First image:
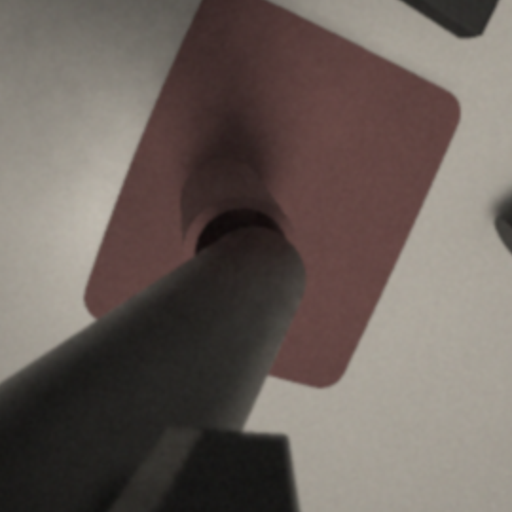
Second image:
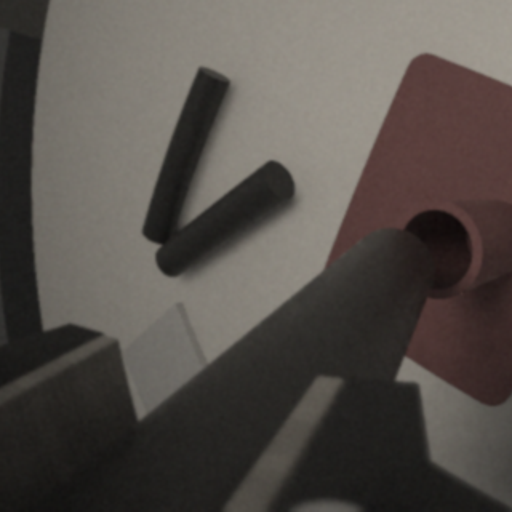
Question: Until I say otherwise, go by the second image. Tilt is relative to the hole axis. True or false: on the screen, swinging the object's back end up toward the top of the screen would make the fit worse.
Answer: False

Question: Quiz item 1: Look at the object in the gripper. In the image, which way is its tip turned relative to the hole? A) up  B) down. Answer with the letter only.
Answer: A

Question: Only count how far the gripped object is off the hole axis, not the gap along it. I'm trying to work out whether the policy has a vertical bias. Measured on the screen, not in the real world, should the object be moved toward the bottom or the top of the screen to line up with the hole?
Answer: Top

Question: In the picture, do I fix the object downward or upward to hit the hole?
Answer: Fix it upward in the picture.

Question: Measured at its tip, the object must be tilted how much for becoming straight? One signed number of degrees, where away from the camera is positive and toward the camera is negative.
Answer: -16.6°

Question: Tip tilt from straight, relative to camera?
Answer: 16.6° away from the camera.

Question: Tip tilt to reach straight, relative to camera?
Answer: 16.6° toward the camera.

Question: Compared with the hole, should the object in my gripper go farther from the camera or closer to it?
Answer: It should go closer to the camera.

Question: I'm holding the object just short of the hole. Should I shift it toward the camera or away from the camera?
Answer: I should shift it toward the camera.

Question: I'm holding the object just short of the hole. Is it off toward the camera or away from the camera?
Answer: It's off away from the camera.
